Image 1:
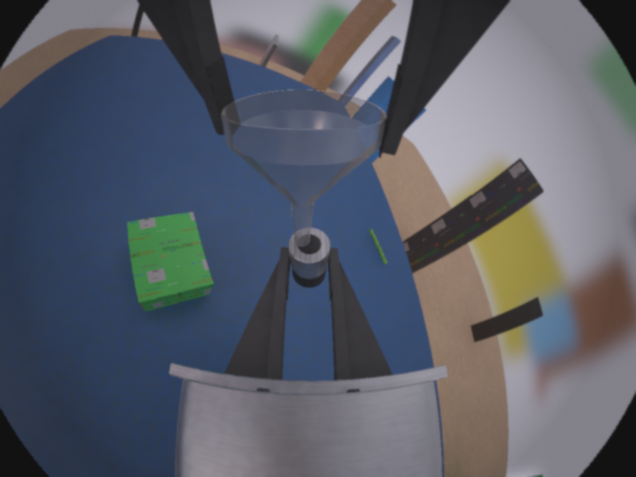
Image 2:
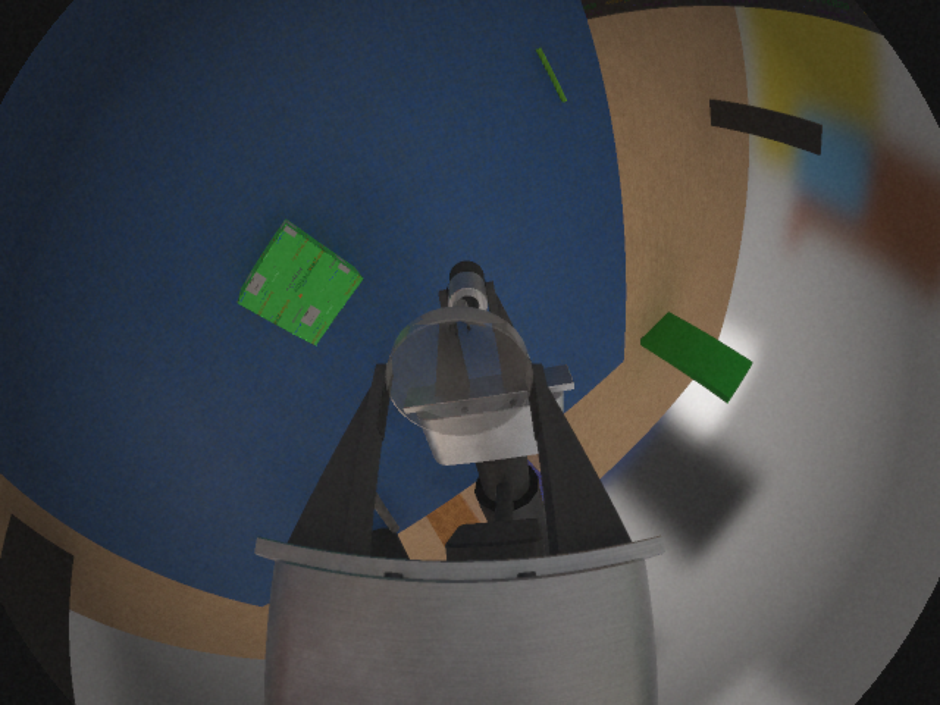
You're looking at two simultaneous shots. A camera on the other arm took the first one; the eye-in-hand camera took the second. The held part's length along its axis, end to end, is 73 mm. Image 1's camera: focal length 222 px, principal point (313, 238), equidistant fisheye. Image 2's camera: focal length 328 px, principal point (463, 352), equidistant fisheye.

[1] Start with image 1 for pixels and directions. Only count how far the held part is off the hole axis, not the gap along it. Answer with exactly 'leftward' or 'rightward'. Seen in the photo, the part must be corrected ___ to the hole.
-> rightward
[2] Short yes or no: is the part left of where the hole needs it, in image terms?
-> Yes
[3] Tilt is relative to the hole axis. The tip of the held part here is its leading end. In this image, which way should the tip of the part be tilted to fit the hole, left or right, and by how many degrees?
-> Right, 2 degrees
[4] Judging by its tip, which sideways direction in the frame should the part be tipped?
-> Right
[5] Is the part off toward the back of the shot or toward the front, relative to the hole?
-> Toward the back
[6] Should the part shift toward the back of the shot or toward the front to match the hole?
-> Toward the front
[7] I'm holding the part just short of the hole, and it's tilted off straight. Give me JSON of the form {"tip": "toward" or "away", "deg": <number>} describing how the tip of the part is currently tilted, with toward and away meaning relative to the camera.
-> {"tip": "toward", "deg": 8}
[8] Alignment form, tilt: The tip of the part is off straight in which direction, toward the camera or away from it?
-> The tip is off straight by 8° toward the camera.
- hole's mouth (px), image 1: (309, 244)
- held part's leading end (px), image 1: (301, 240)
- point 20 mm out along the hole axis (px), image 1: (309, 221)
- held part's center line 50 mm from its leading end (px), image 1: (303, 158)
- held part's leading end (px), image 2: (459, 305)
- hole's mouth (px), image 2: (467, 305)
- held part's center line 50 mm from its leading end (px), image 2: (459, 353)
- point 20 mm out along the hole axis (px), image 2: (468, 326)
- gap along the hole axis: 0.7 mm
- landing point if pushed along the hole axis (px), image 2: (459, 304)
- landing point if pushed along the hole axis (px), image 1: (301, 241)
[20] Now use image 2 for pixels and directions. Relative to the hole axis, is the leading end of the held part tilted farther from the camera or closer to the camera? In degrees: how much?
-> farther, 8 deg
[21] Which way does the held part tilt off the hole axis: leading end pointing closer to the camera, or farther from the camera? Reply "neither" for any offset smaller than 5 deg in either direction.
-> farther
